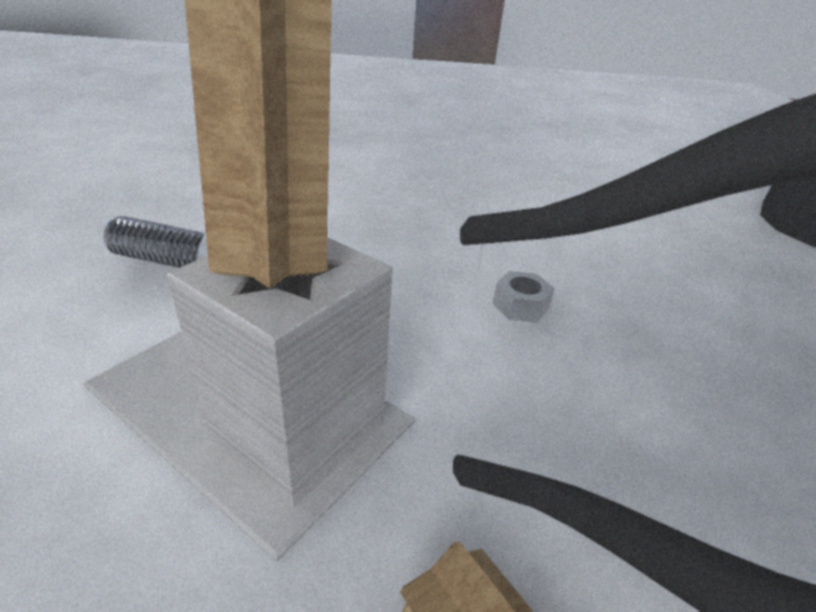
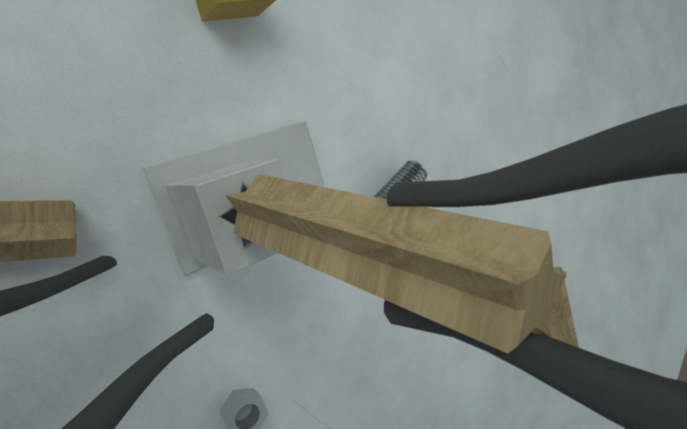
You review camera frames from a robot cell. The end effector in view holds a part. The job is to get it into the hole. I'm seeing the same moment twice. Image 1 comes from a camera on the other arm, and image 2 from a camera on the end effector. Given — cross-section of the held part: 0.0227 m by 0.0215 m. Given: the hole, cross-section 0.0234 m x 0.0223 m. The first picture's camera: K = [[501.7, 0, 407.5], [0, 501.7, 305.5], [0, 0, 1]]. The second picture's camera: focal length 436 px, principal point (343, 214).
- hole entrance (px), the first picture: (283, 268)
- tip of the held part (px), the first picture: (269, 268)
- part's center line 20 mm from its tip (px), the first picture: (266, 170)
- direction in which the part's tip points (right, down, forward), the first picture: [-0.09, 0.90, 0.43]
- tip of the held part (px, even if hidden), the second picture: (252, 206)
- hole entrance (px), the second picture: (253, 215)
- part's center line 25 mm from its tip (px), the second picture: (290, 218)
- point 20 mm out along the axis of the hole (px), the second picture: (276, 219)
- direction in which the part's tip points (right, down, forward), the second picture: [-0.65, -0.17, 0.75]
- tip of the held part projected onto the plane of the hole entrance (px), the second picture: (250, 206)
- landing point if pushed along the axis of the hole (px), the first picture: (270, 276)

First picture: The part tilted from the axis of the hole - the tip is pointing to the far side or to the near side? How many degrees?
10° to the near side

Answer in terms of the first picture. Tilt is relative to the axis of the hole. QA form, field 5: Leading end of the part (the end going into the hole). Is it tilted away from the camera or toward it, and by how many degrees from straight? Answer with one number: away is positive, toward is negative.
-10°

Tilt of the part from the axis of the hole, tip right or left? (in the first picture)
left

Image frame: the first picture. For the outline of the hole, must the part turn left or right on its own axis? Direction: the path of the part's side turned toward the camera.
right

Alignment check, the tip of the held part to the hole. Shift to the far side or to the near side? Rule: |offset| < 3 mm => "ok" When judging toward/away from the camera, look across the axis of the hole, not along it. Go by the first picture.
ok

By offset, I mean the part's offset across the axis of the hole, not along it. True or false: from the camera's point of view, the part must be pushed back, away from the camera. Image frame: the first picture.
True

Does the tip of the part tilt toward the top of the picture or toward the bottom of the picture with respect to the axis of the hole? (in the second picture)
up
